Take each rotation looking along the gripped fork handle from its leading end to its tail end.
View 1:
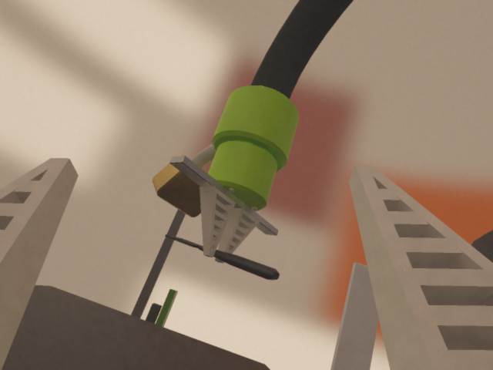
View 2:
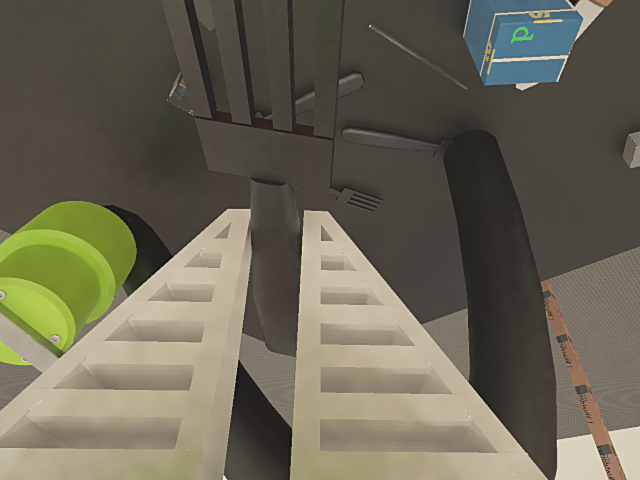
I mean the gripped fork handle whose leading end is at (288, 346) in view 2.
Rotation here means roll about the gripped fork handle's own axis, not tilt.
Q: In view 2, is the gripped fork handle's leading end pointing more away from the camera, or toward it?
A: Away
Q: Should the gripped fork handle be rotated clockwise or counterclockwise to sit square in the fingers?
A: Clockwise
